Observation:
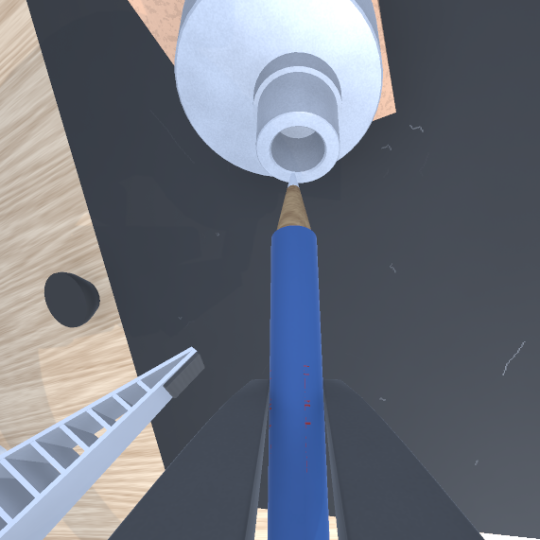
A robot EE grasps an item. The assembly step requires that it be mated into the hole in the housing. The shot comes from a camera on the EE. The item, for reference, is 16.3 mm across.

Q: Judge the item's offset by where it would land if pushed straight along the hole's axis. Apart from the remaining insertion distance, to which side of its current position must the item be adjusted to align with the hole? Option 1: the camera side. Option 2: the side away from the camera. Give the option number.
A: 2
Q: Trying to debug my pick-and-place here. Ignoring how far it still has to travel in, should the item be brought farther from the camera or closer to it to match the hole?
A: Farther
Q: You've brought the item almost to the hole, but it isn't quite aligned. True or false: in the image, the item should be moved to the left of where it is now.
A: False
